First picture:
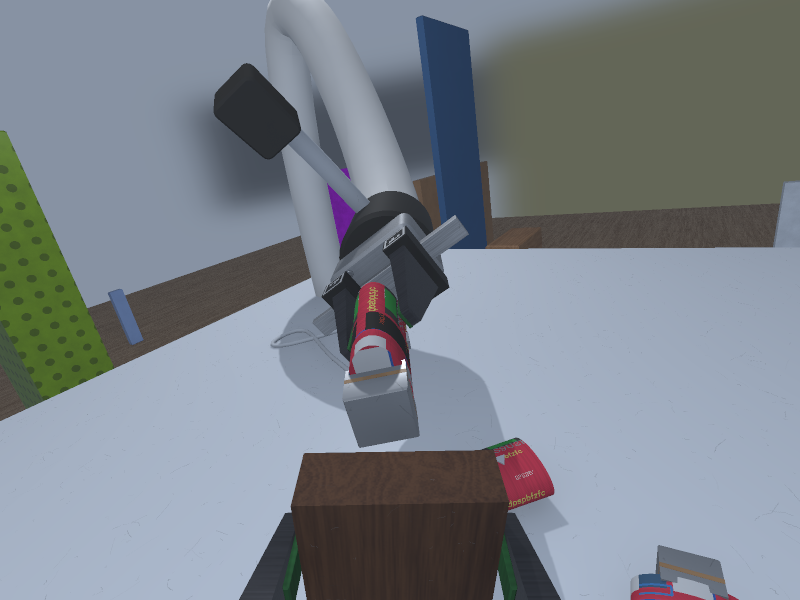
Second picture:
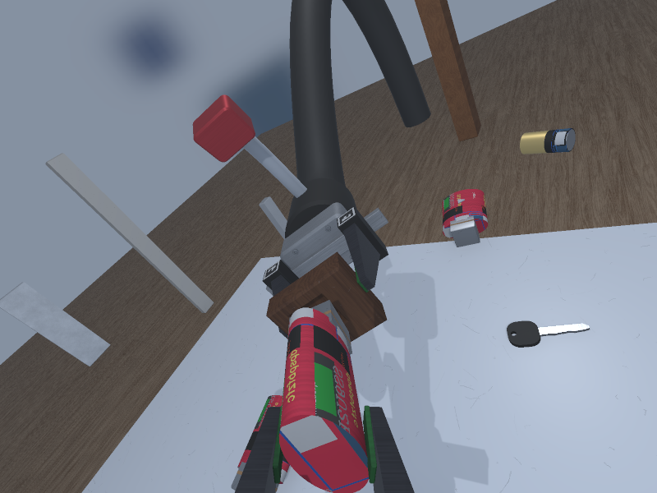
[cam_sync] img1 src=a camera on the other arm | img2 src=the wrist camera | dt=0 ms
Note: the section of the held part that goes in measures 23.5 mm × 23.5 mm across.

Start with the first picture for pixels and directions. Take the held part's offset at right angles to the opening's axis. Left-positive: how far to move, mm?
-9.6 mm
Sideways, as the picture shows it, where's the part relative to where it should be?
Too far left
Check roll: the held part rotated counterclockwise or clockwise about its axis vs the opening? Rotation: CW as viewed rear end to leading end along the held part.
Clockwise
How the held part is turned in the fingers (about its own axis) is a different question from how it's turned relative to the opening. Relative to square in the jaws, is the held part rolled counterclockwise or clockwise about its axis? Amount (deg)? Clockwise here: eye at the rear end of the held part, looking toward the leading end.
27° counterclockwise
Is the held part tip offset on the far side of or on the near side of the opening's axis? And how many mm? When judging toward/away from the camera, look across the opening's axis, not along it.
11.8 mm to the near side
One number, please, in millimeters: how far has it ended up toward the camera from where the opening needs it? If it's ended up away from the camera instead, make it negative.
+11.8 mm
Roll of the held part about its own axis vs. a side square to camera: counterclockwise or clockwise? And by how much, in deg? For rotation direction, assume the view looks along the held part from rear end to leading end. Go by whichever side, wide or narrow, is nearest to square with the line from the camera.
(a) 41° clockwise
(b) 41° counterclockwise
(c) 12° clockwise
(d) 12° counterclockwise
c
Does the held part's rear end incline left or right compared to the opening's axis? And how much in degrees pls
2° left
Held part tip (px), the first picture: (382, 420)
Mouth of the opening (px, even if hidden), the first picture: (412, 497)
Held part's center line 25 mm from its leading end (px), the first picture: (381, 377)
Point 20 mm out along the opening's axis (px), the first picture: (409, 449)
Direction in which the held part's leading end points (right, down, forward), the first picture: [0.05, 0.43, -0.90]
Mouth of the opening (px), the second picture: (318, 319)
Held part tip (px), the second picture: (319, 323)
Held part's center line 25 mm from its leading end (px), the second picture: (321, 357)
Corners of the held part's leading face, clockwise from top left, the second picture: (291, 316), (329, 300), (347, 330), (310, 345)
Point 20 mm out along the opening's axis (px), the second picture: (318, 341)
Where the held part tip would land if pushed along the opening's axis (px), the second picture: (319, 298)
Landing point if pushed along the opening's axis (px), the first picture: (380, 471)
